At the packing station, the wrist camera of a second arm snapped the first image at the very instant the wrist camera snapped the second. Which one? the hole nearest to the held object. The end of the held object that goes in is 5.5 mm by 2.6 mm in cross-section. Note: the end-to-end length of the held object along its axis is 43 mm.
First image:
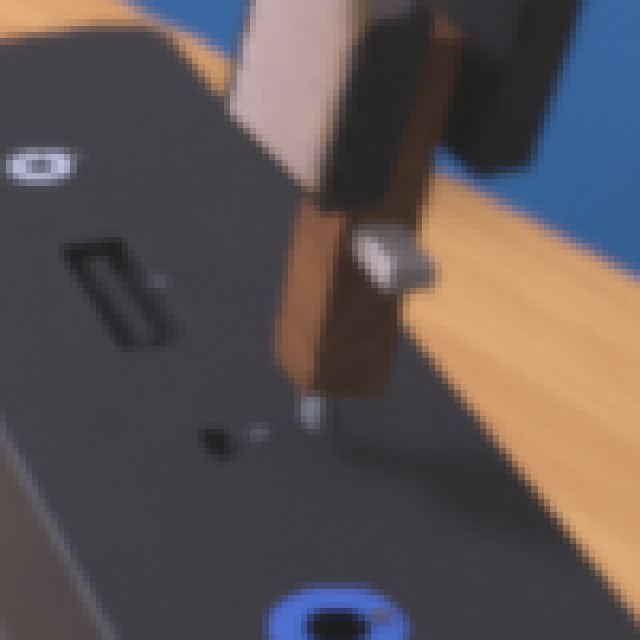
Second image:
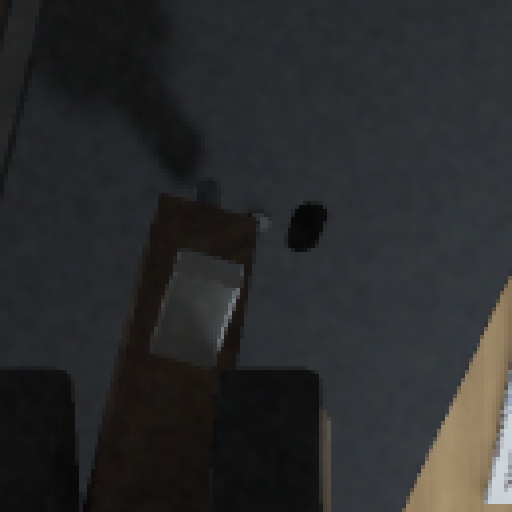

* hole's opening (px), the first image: (219, 443)
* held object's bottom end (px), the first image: (319, 423)
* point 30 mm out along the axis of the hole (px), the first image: (220, 170)
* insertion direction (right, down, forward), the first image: [-0.05, 0.75, 0.65]
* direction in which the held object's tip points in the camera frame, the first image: [-0.20, 0.78, 0.60]
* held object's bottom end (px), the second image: (205, 203)
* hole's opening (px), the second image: (306, 227)
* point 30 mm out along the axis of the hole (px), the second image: (333, 493)
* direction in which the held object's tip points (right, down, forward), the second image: [0.08, -0.59, 0.81]
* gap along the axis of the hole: 1.7 mm
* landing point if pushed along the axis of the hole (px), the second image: (204, 189)
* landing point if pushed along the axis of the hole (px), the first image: (318, 438)

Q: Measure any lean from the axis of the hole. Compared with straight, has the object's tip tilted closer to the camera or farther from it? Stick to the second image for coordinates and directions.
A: Farther from the camera.

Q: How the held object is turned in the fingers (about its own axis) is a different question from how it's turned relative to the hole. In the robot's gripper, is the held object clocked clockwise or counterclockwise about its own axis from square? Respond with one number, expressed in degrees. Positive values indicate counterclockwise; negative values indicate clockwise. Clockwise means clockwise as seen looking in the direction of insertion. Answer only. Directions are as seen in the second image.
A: -16

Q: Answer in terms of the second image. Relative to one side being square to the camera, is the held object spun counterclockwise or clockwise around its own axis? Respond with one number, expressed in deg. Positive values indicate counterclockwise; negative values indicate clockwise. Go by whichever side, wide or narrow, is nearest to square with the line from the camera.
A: -5

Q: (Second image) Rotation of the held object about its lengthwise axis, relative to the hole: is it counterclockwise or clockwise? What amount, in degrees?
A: 0°

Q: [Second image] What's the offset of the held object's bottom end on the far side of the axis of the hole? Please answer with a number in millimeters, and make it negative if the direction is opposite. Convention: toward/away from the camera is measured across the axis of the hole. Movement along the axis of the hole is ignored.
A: -5.1

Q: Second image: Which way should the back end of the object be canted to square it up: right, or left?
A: It should be canted right.

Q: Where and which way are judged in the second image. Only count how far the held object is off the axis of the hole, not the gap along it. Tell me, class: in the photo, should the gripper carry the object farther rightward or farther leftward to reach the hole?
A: It should carry it farther rightward.

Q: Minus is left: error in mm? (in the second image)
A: -8.4 mm

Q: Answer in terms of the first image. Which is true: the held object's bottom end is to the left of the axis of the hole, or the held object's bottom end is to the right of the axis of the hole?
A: right

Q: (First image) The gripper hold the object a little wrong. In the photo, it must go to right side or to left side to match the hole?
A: Left side
